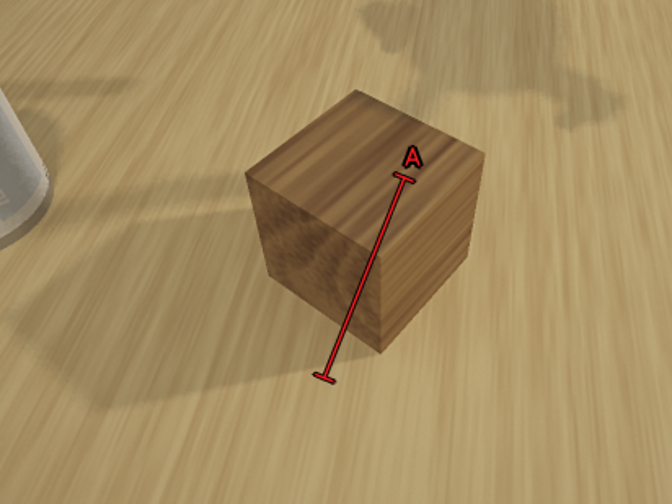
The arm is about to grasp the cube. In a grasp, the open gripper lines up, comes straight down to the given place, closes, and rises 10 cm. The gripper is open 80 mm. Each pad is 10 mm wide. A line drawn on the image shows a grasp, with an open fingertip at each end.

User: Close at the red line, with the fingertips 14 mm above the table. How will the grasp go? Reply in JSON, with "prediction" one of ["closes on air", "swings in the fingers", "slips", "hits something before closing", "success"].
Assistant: {"prediction": "success"}
